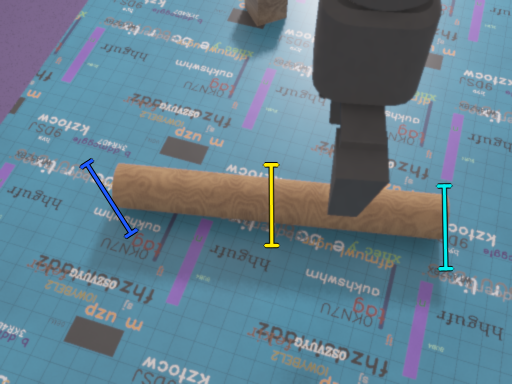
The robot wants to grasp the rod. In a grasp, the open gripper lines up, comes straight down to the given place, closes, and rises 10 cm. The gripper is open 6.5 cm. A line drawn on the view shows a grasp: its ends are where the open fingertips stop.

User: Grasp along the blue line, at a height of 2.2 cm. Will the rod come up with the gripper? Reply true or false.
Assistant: false
